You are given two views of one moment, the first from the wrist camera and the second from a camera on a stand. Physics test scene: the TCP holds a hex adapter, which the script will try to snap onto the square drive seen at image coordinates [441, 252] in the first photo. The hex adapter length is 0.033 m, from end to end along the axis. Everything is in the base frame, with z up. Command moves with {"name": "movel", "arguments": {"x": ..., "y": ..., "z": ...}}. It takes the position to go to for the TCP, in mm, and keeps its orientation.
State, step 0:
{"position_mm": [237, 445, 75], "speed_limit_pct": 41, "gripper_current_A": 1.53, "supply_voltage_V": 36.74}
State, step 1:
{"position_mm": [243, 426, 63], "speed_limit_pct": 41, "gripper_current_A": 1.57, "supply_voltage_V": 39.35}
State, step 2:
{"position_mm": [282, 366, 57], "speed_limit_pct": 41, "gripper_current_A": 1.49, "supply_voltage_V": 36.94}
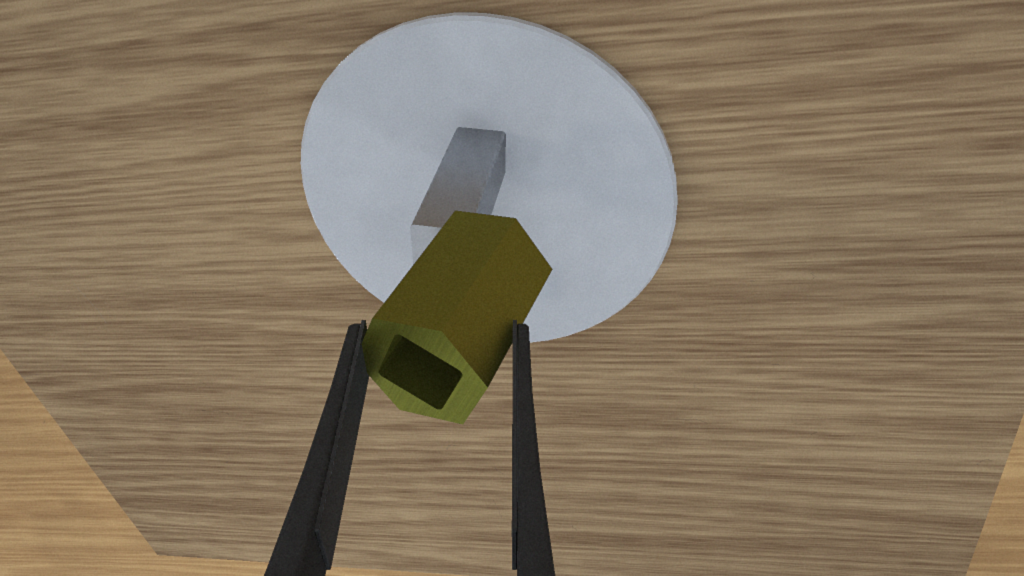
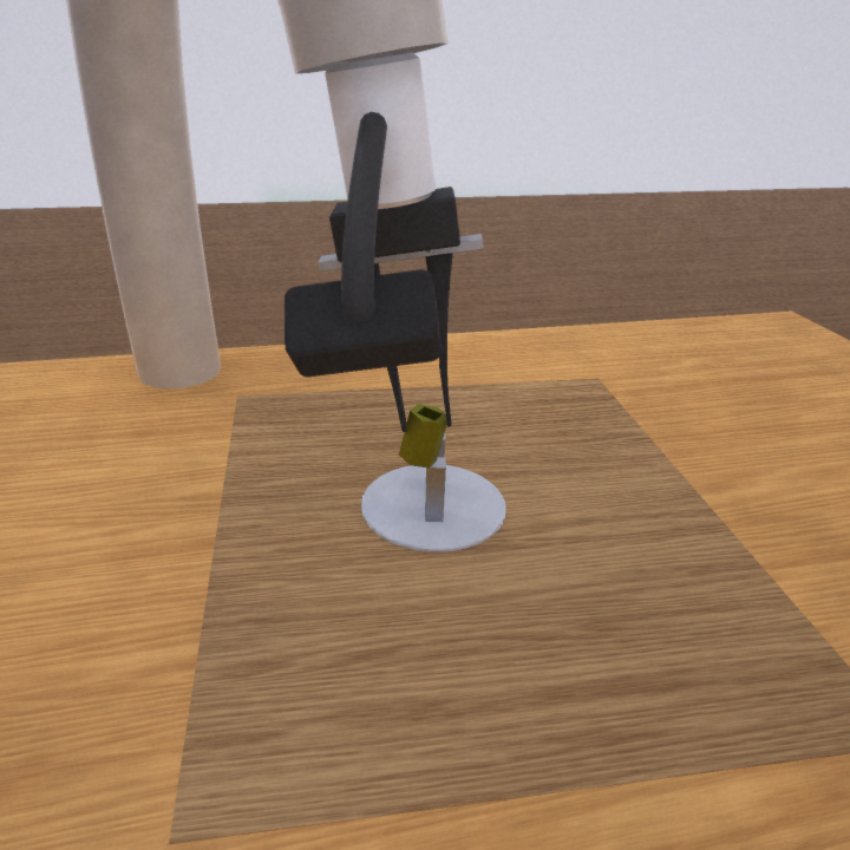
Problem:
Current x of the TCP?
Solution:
282 mm
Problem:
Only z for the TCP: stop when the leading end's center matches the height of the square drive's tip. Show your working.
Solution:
Now at [282, 366, 57]
Move by [0, 0, -6]
x: 282 + 0 = 282
y: 366 + 0 = 366
z: 57 - 6 = 51
So: {"name": "movel", "arguments": {"x": 282, "y": 366, "z": 51}}
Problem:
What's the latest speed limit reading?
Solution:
41%
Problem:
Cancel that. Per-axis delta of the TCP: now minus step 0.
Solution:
[45, -79, -18]
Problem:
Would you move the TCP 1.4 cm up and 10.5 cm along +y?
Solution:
{"name": "movel", "arguments": {"x": 282, "y": 471, "z": 71}}
